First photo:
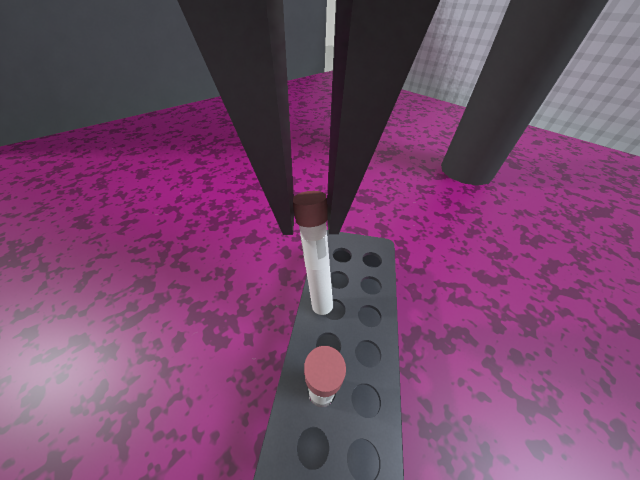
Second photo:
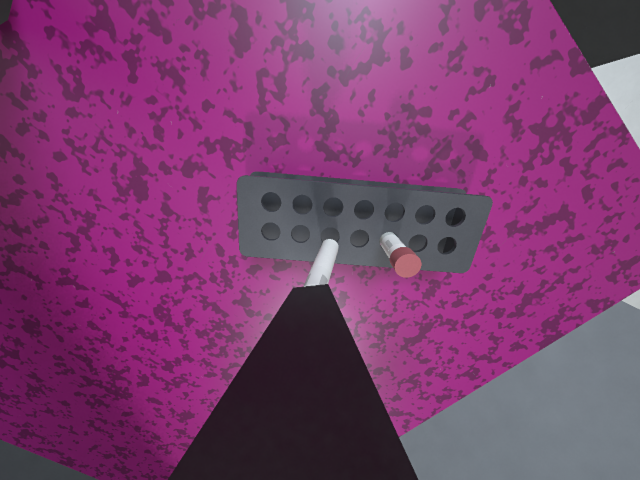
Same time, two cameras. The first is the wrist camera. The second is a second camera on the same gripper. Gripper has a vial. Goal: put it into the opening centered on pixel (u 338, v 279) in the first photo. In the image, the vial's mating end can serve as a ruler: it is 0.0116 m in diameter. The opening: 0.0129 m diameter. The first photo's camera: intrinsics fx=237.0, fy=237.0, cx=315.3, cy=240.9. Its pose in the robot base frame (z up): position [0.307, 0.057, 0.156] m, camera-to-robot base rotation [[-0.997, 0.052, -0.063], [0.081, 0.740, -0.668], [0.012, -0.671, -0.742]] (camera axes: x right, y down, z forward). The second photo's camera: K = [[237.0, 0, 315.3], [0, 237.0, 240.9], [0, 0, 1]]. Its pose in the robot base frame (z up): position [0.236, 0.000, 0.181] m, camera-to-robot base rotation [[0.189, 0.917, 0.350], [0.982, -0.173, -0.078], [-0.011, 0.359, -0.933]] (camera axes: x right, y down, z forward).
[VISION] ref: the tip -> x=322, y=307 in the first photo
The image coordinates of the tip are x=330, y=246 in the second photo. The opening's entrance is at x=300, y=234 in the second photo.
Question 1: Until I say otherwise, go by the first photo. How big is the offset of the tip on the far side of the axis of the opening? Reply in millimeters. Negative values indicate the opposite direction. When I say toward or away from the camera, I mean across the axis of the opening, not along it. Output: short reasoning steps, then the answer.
The first photo: tip at x=322, y=307, opening at x=338, y=279
The second photo: tip at x=330, y=246, opening at x=300, y=234
Let g be the gap along the axis, d the offset away from the first photo's camera, and s the offset to the right in the first photo
s ≈ -7.2 mm
In the first photo it looks -16.3 mm out along the axis: 0.55 g + 0.83 d + 0.04 s = -16.3
In the second photo it looks 21.3 mm across the axis (right is positive): -0.98 d - 0.18 s = 21.3
Solving: g = 1.7 mm, d = -20.4 mm
=> -20.4
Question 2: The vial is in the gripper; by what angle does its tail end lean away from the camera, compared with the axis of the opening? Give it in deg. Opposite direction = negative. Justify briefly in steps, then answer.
If it were straight, the vial would be seen about 27° from end-on
It's seen about 40° from end-on
Its tail end leans 40 - 27 = 13° further from the camera, so its tip points nearer to the camera
=> 13
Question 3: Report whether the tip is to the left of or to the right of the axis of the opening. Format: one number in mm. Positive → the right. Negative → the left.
-7.2
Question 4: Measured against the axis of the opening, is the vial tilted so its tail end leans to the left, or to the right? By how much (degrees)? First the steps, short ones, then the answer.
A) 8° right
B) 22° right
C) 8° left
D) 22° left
Tip at x=322, y=307
50 mm back along its center line: x=313, y=230
If it were straight, that would be at x=327, y=248
The difference has a component of 17.1 px to the left
At about 2.39 px/mm, that's 17.1 / 2.39 = 7.2 mm
Its tail end leans asin(7.2 / 50) = 8° that way, so its tip points to the right
=> C
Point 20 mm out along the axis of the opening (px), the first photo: x=341, y=259
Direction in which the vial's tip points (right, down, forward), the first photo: [0.10, 0.82, 0.56]
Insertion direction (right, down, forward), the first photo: [-0.01, 0.67, 0.74]
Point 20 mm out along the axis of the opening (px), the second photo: x=298, y=245
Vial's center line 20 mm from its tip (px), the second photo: x=324, y=262
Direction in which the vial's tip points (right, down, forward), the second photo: [0.23, -0.47, 0.85]
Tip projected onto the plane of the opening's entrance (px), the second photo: x=330, y=245
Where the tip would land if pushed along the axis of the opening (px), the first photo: x=322, y=308
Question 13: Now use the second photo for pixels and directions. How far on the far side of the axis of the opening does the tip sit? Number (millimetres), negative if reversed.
7.3
